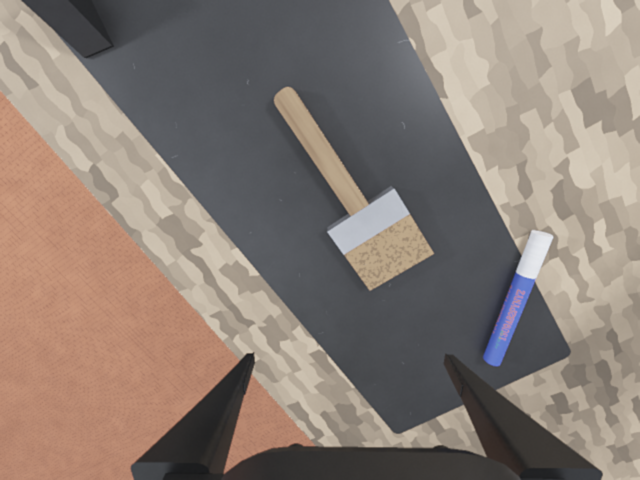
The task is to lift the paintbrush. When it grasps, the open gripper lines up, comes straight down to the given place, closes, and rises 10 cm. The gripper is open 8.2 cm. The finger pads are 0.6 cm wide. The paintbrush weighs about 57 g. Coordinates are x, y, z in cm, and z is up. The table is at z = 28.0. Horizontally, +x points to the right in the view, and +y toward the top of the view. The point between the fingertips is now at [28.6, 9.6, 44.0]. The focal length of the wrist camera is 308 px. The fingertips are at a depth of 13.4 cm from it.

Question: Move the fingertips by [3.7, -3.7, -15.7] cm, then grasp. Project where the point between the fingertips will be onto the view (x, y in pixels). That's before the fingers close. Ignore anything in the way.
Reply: [375, 273]

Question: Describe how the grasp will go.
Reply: It slips out as the fingers close.
